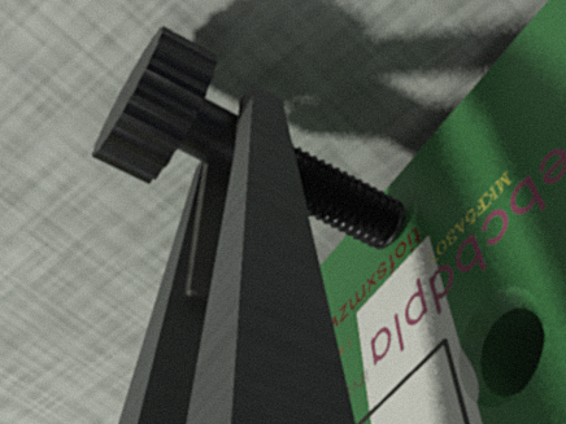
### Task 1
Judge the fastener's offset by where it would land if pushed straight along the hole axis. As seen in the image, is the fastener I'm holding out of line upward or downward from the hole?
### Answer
upward
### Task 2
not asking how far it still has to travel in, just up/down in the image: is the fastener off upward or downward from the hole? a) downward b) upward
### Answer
b
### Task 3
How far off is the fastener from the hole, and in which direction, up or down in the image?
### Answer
8 mm up
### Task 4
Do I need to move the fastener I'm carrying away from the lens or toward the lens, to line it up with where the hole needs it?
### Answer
I need to move it toward the lens.
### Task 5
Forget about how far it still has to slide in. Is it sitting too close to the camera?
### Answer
No
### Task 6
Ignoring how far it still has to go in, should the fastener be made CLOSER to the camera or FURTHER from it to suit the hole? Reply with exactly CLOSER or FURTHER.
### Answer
CLOSER
